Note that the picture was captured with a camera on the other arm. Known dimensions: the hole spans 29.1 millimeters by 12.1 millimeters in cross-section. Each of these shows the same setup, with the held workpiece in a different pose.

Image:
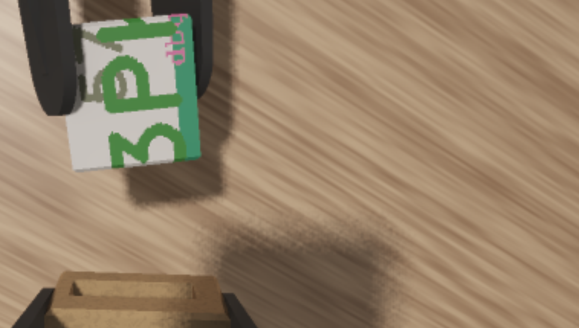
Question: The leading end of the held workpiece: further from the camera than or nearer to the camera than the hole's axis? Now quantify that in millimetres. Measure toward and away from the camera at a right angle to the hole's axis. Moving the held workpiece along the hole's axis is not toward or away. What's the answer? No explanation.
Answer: Nearer, 2.9 mm
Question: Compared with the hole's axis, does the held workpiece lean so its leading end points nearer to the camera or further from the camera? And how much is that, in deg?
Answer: Nearer, 1°
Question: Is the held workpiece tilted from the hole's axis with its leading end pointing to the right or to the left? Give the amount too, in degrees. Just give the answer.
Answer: Right, 8°
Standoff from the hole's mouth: 29.2 mm

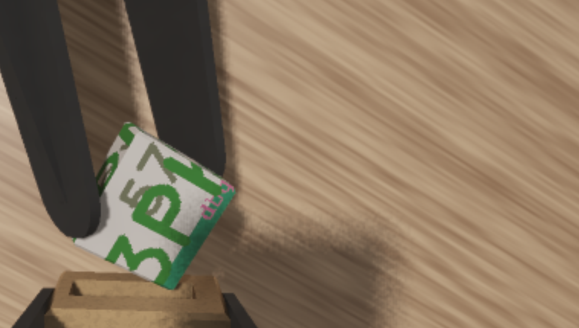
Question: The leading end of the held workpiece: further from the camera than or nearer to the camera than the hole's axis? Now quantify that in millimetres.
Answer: Nearer, 0.1 mm
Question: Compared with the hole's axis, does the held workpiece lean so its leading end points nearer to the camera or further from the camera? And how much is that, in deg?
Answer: 0°
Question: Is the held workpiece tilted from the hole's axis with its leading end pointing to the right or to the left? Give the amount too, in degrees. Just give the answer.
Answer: Left, 29°
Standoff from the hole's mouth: 6.6 mm

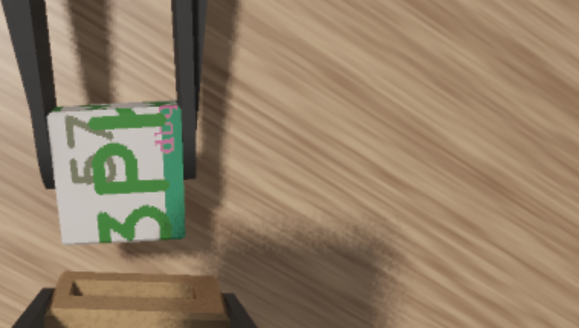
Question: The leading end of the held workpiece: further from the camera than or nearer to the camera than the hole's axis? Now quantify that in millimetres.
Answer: Nearer, 2.6 mm
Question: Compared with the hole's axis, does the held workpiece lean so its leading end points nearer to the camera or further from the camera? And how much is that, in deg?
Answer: Further, 4°
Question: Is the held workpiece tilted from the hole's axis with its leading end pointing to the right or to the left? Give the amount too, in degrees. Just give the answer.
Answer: Right, 5°
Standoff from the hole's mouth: 13.2 mm

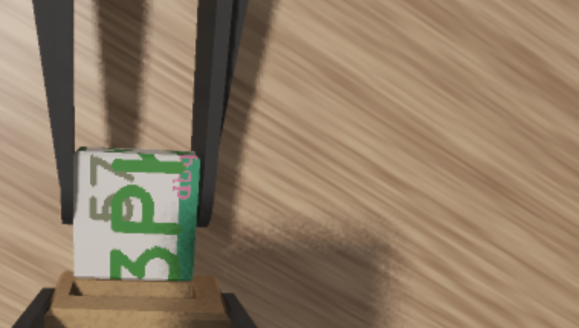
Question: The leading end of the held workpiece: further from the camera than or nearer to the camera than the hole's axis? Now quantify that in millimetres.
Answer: Nearer, 0.4 mm
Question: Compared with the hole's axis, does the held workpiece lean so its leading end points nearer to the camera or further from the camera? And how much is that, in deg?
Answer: 0°
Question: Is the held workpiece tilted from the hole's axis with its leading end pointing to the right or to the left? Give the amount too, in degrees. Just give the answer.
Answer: 0°
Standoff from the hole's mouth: 3.7 mm

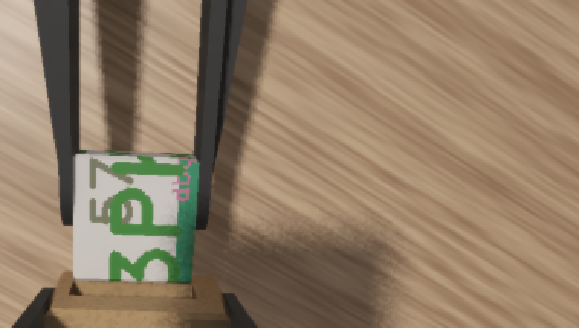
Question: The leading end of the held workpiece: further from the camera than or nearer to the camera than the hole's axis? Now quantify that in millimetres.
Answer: 0.0 mm
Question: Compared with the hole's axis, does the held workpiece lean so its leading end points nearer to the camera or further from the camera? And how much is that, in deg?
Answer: 0°
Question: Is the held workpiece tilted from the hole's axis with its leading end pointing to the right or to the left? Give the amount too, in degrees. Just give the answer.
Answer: 0°
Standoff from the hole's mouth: 3.1 mm

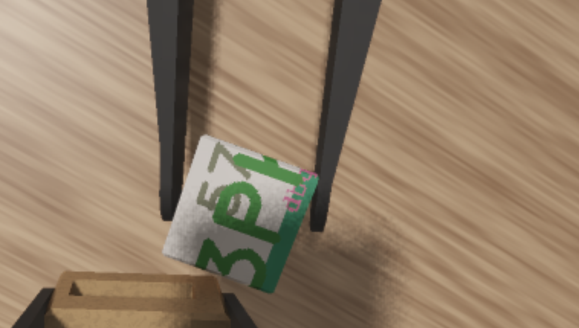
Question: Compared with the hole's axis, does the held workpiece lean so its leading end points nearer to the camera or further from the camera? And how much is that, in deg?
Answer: Nearer, 4°
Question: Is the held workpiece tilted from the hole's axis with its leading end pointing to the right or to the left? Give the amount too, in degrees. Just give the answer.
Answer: Left, 16°
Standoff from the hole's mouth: 5.1 mm

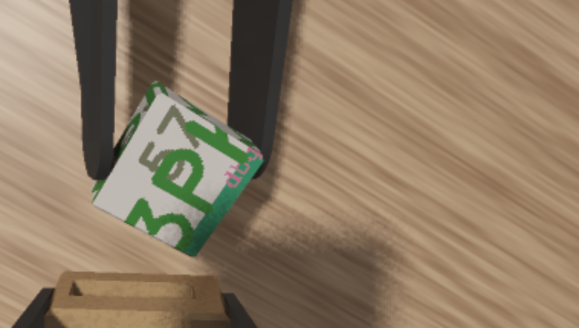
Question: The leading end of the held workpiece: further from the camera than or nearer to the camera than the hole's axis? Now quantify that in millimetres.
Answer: Further, 1.5 mm
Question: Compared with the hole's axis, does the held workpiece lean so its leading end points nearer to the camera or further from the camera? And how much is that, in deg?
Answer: Further, 10°
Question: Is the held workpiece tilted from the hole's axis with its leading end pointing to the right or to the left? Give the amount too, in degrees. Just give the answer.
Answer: Left, 29°
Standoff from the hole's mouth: 15.1 mm

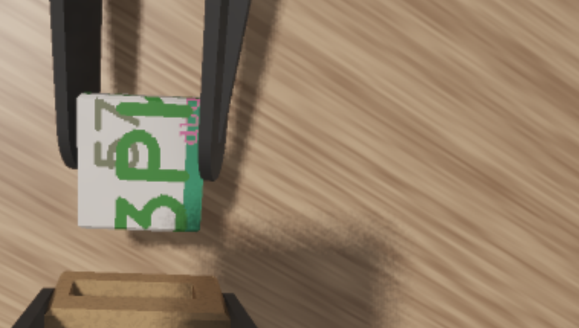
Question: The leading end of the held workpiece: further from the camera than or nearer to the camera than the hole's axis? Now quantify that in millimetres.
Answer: 0.0 mm
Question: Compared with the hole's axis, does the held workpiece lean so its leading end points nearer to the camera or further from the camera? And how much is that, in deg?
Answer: 0°
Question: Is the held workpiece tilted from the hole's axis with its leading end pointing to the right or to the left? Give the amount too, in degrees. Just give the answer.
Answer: 0°
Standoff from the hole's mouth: 15.0 mm
